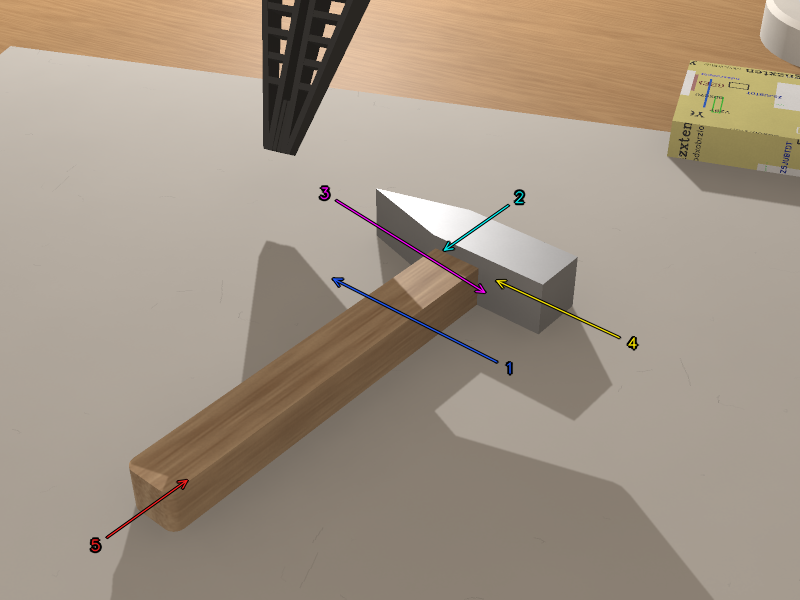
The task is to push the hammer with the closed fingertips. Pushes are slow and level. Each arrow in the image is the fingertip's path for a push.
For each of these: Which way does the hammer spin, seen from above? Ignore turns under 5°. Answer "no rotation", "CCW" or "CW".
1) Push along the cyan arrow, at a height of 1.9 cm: CCW
